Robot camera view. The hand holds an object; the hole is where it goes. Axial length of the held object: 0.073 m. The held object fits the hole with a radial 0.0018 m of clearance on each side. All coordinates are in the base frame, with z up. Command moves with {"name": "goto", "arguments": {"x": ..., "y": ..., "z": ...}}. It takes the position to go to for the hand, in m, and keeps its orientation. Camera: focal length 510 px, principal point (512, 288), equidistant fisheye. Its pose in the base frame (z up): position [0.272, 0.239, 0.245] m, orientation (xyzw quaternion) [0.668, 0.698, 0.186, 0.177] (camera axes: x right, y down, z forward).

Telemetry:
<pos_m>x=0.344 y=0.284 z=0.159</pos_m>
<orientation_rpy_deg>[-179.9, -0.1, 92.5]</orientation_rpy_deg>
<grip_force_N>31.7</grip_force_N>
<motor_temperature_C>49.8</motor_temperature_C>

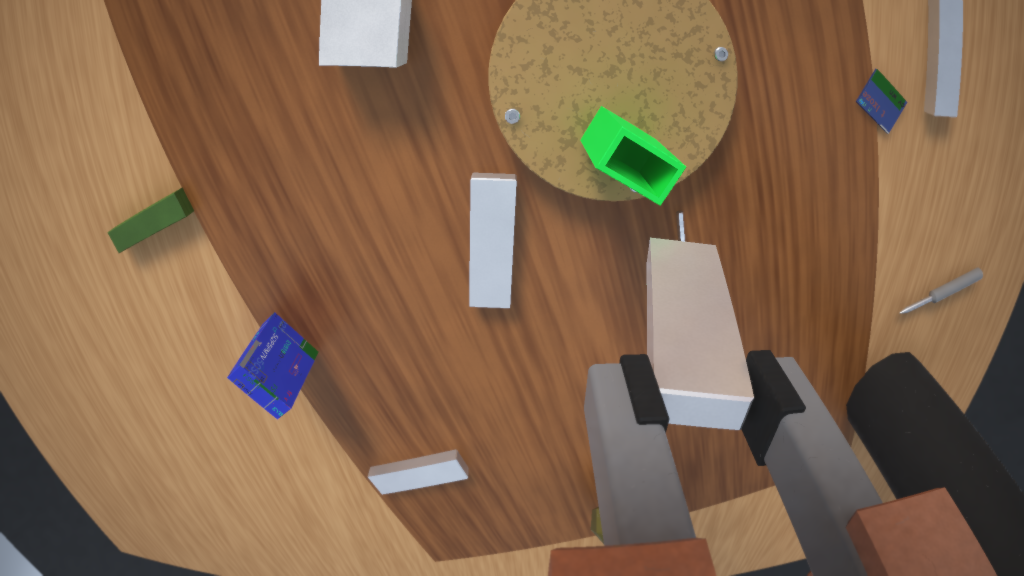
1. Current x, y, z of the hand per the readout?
x=0.344 y=0.284 z=0.159
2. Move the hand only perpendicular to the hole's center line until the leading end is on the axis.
{"name": "goto", "arguments": {"x": 0.326, "y": 0.277, "z": 0.159}}
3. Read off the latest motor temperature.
49.8 C
